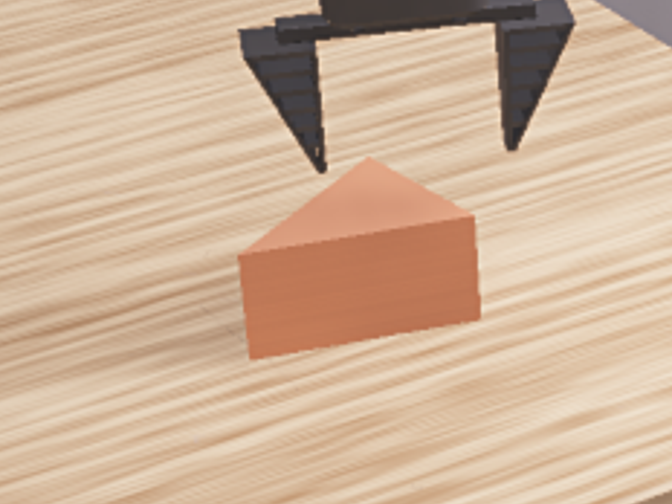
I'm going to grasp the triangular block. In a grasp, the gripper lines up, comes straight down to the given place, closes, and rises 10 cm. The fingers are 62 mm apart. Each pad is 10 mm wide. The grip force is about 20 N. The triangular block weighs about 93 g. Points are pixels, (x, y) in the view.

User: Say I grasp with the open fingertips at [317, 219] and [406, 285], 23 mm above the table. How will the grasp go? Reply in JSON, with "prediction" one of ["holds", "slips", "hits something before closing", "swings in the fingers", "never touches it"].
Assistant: {"prediction": "holds"}
